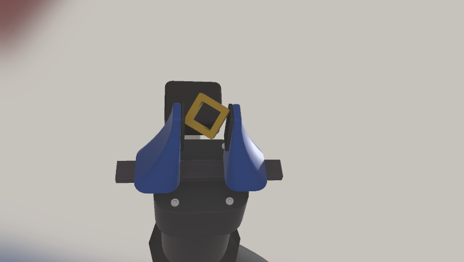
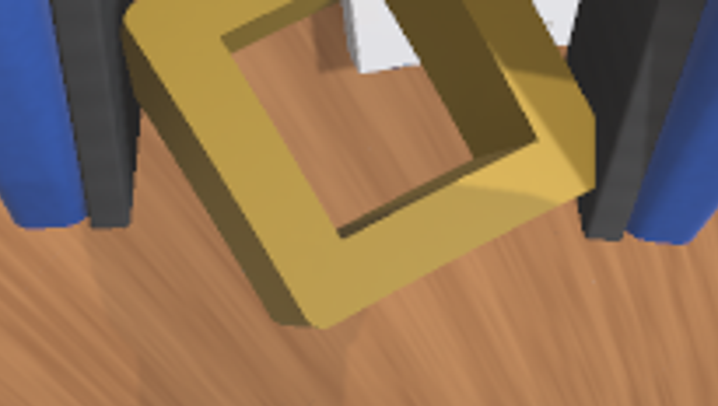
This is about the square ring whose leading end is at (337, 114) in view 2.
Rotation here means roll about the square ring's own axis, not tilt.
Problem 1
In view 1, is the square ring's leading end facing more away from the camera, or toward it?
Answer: toward
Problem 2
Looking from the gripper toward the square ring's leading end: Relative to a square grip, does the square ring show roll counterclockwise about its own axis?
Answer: yes
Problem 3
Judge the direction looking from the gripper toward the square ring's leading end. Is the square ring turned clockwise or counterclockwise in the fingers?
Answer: counterclockwise
